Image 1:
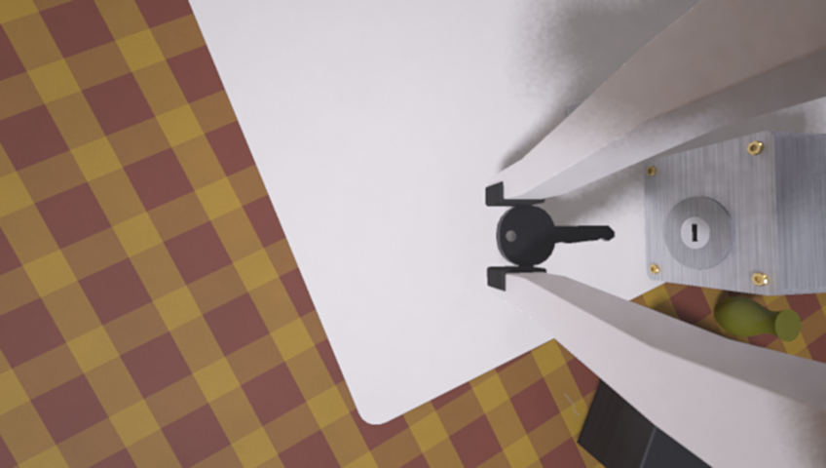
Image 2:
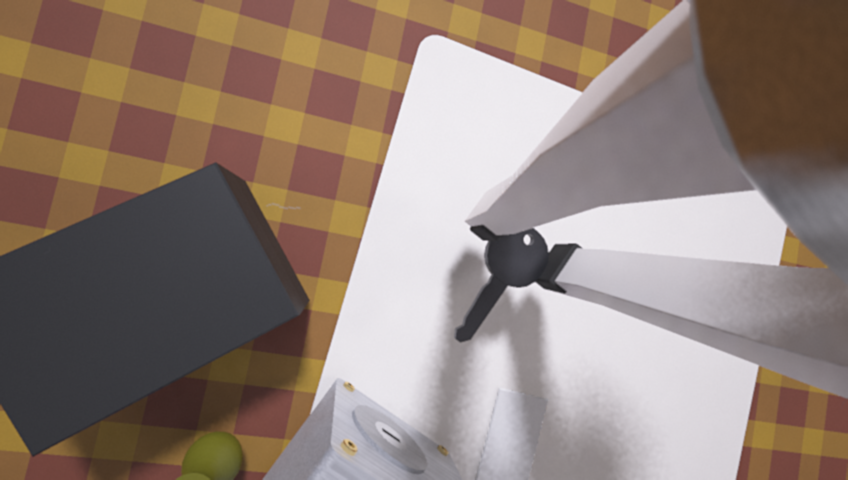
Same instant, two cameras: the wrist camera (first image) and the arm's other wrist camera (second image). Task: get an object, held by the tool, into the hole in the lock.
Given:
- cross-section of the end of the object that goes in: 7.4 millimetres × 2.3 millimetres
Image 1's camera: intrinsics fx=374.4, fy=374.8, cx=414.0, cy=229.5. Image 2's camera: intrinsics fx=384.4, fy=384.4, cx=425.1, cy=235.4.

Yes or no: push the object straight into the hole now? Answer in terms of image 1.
Yes. It's lined up and straight, so push it straight in.
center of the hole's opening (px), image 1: [694, 232]
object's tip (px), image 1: [613, 234]
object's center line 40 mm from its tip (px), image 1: [521, 235]
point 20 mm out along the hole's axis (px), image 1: [653, 233]
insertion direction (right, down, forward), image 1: [0.98, -0.01, 0.19]
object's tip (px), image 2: [457, 340]
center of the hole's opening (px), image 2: [391, 435]
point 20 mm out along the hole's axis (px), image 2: [425, 385]
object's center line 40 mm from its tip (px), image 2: [519, 250]
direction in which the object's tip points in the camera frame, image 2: [-0.59, 0.80, -0.13]
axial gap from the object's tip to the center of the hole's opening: 39.1 mm
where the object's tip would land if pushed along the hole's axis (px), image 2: [390, 435]
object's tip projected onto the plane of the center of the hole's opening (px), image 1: [694, 232]

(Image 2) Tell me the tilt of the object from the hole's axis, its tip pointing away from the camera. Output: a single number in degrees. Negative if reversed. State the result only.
0
